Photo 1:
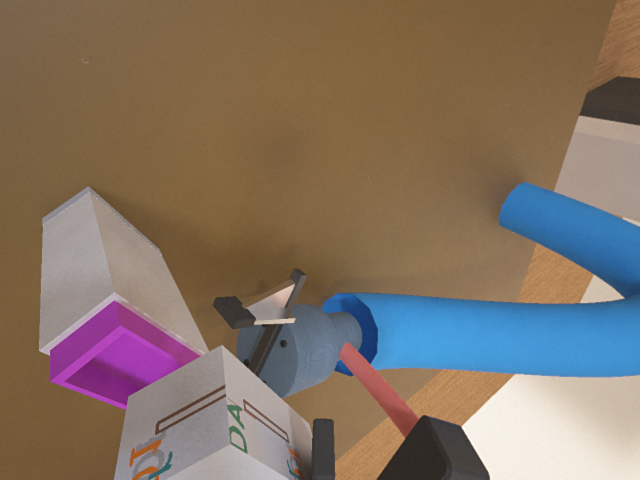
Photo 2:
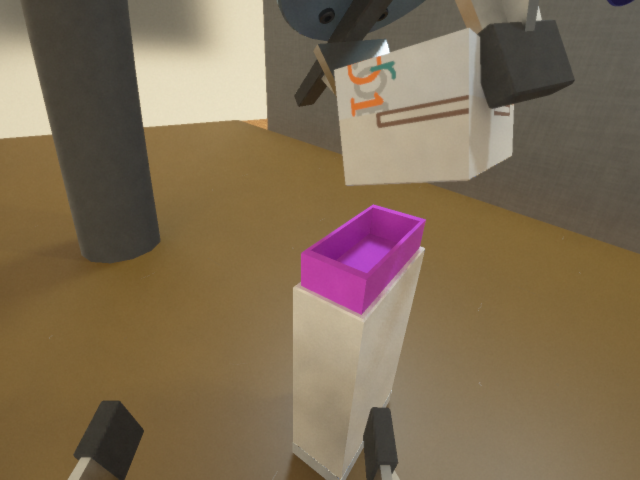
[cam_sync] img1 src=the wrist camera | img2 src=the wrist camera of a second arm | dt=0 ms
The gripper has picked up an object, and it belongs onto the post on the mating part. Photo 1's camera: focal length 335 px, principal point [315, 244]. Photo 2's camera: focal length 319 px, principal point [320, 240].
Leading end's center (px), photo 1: [233, 411]
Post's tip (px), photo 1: [148, 382]
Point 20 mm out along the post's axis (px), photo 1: [161, 429]
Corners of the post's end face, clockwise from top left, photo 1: [50, 381], [120, 325], [217, 382], [169, 425]
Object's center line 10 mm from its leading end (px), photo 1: [236, 443]
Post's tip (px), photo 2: [370, 234]
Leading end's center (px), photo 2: [440, 169]
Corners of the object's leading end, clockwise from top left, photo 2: [345, 186], [426, 163], [512, 156], [468, 180]
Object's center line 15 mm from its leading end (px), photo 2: [439, 112]
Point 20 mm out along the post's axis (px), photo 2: [377, 182]
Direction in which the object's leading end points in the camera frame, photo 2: [0.12, 0.96, 0.26]
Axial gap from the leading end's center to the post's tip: 30.0 mm
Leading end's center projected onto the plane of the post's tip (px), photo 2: [419, 258]
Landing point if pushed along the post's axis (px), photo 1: [202, 347]
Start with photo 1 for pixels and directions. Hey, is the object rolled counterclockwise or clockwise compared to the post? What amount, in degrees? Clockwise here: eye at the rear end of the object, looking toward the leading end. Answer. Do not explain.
1 degree clockwise
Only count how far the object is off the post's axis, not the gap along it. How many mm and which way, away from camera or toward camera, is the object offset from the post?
4.6 mm toward the camera.
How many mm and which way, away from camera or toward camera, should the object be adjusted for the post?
4.6 mm away from the camera.
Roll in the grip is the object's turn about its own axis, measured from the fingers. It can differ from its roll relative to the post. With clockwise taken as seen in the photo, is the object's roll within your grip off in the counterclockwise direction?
Yes
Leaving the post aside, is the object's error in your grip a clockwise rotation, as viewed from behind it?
No
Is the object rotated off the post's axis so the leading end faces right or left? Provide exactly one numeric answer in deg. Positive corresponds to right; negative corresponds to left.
17
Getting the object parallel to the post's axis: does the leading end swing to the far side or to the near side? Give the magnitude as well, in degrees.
1 degree to the far side
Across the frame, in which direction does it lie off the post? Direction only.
right
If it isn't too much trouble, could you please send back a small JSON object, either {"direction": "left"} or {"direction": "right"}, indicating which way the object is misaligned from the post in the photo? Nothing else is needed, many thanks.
{"direction": "right"}
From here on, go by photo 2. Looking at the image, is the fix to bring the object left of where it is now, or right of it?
The fix is to bring it left.
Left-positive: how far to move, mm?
17.9 mm
